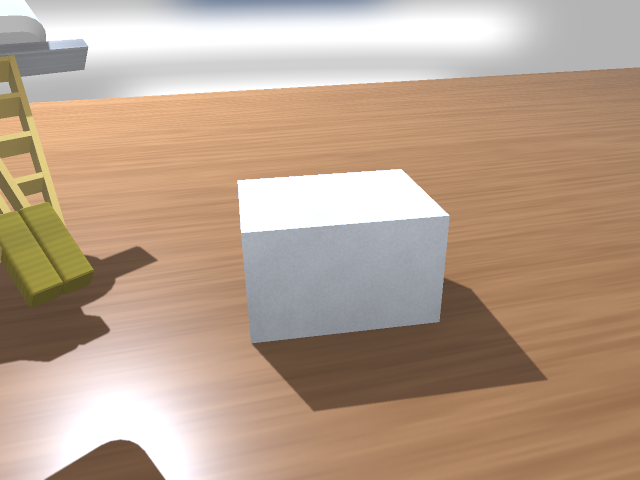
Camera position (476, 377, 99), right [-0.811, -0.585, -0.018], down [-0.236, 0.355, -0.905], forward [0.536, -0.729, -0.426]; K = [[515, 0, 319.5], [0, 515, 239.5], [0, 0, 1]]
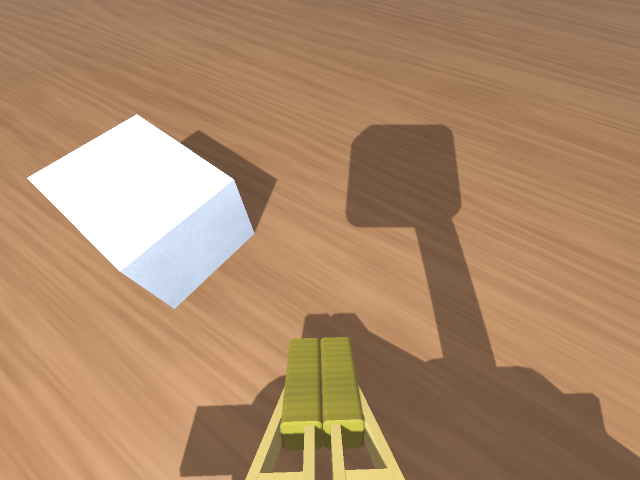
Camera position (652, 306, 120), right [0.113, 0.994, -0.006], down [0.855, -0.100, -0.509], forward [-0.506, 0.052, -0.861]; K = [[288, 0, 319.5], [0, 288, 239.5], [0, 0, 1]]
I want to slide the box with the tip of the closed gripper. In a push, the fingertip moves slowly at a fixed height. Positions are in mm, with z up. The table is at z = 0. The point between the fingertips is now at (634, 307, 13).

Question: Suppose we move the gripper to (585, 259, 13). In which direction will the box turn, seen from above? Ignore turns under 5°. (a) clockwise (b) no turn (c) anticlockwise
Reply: b

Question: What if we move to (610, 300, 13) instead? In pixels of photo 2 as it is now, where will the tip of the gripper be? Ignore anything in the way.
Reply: (294, 288)

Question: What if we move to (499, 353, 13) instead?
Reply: (369, 104)

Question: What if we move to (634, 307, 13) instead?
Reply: (318, 348)
